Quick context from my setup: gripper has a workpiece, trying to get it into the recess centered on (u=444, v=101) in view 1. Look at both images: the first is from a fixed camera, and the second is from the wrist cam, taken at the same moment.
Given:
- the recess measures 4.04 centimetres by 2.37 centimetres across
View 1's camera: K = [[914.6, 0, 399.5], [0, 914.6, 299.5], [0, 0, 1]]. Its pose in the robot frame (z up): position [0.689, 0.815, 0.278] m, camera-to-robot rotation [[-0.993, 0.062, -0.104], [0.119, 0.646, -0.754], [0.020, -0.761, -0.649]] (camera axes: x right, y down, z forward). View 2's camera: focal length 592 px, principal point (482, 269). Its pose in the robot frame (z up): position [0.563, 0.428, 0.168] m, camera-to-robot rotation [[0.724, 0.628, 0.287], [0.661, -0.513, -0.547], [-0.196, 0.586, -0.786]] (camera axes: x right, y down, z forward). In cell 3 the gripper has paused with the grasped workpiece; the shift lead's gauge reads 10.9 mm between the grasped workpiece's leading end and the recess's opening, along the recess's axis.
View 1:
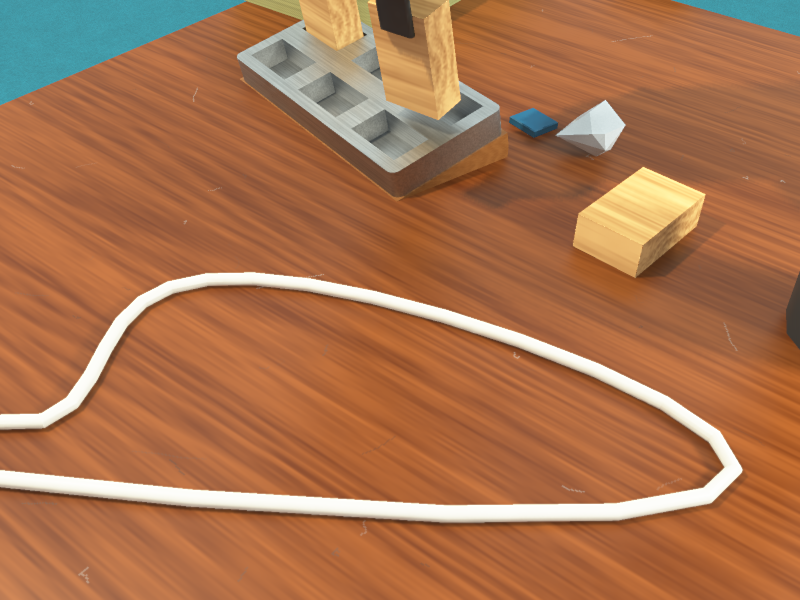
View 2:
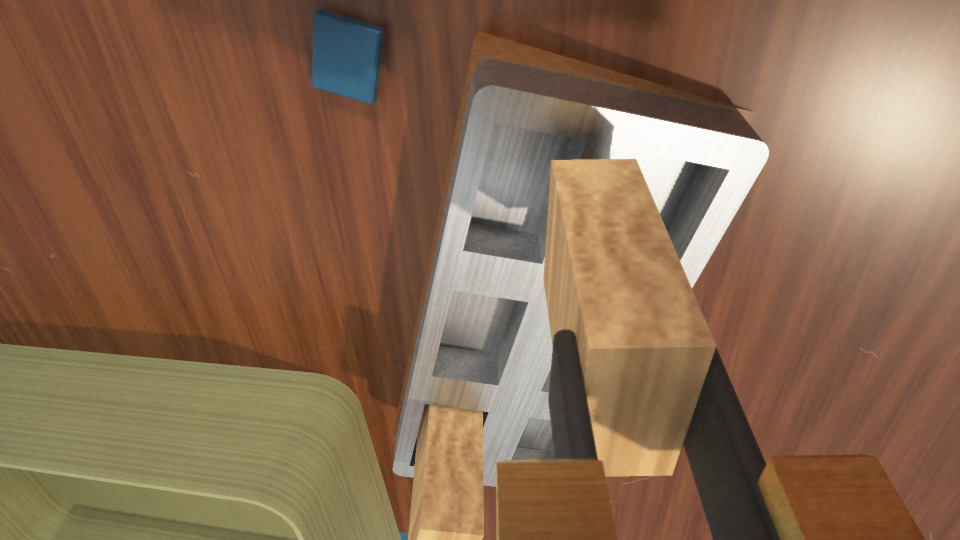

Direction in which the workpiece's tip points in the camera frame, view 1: [0.15, 0.67, 0.73]
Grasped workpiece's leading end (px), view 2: (586, 223)
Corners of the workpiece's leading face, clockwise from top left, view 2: (551, 159), (636, 158), (616, 277), (543, 278)
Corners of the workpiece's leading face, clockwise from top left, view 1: (386, 100), (408, 81), (460, 100), (438, 120)
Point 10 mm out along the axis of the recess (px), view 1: (442, 86)
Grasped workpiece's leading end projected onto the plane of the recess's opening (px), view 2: (580, 200)

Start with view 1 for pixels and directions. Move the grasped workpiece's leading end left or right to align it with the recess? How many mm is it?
11.4 mm right

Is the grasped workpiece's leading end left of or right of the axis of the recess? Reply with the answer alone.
Left
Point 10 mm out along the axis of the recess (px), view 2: (522, 220)
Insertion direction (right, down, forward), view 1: [0.15, 0.67, 0.73]
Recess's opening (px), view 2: (520, 199)

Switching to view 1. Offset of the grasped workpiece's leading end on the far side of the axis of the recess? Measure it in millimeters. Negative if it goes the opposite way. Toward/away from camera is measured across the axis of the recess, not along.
-11.4

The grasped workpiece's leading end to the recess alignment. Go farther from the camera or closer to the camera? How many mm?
11.4 mm farther
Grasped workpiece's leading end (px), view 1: (423, 100)

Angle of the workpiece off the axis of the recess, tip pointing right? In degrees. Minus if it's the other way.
0
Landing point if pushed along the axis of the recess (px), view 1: (425, 116)

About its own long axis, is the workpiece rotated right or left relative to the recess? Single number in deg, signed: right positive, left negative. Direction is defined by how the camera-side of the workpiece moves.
13

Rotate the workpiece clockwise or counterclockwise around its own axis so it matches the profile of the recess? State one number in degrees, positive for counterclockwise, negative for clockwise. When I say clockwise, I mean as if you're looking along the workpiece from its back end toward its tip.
-13
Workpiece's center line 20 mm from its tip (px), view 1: (418, 69)
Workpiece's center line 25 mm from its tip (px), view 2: (602, 287)

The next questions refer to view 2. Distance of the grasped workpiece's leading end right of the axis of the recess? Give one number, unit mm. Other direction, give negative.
15.6

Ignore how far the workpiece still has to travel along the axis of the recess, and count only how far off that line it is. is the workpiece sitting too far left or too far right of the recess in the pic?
too far right

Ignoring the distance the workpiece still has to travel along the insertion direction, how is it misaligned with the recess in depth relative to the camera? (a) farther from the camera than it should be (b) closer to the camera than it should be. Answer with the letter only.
a
